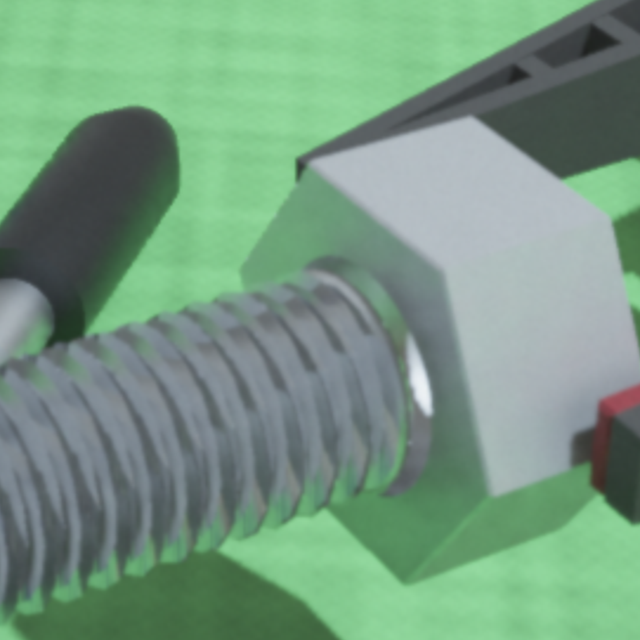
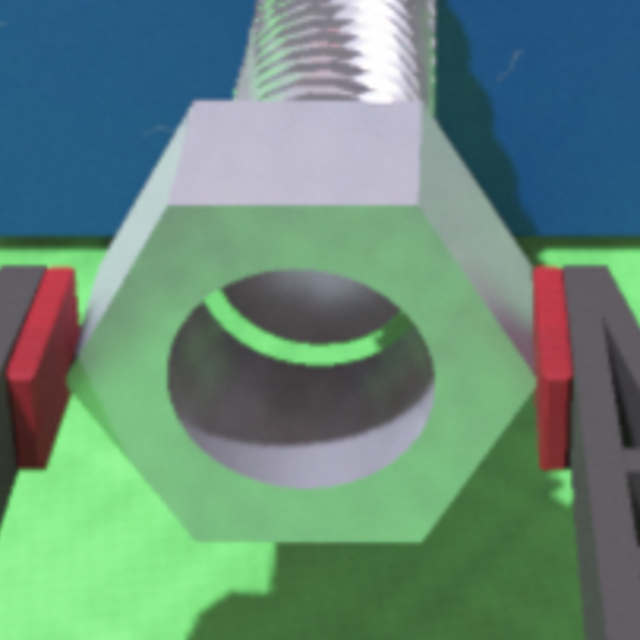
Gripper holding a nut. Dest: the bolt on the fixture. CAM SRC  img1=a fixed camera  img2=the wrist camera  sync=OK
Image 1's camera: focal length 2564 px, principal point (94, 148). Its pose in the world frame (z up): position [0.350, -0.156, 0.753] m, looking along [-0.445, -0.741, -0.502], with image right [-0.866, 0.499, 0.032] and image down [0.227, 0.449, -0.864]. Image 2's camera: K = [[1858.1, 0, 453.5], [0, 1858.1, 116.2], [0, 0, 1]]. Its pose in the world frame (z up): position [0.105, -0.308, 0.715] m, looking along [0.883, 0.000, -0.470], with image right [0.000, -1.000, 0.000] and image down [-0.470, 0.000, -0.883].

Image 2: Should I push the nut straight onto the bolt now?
Yes. It's lined up and straight, so guide it straight on.
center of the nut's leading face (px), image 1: (355, 376)
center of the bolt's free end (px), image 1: (347, 378)
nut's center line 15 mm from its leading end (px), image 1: (498, 330)
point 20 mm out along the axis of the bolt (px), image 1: (536, 317)
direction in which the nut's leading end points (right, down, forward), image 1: [-0.87, 0.23, -0.45]
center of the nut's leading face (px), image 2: (315, 264)
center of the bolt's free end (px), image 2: (316, 258)
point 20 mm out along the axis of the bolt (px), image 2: (298, 398)
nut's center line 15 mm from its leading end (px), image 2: (302, 367)
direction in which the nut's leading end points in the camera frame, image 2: [0.00, -0.47, 0.88]
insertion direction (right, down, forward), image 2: [0.00, -0.47, 0.88]
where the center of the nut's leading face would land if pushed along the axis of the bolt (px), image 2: (316, 259)
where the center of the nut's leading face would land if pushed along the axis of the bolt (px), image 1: (347, 378)
